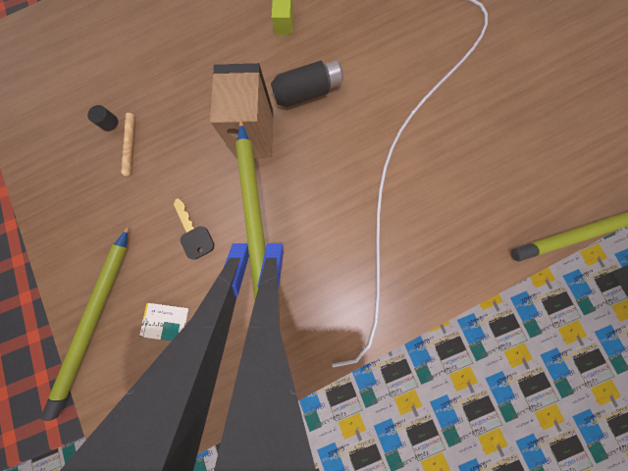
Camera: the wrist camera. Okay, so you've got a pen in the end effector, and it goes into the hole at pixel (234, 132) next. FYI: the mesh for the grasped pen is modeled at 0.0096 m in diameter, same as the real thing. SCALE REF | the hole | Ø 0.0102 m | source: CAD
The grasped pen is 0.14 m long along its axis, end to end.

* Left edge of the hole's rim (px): (226, 131)

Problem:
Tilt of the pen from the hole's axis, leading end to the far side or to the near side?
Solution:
Far side

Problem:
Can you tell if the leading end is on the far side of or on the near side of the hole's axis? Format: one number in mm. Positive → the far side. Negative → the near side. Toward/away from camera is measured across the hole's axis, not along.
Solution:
-14.3

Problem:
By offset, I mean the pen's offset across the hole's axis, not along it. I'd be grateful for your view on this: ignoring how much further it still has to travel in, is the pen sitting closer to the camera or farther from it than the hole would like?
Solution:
closer

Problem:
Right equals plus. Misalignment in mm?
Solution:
3.5 mm

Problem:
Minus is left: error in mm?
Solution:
3.5 mm
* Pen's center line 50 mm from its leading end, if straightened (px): (237, 198)
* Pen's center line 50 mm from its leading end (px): (250, 197)

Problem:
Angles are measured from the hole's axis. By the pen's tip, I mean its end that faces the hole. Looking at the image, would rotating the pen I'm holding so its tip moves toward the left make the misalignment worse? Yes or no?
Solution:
Yes
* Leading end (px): (241, 121)
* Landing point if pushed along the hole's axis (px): (241, 121)
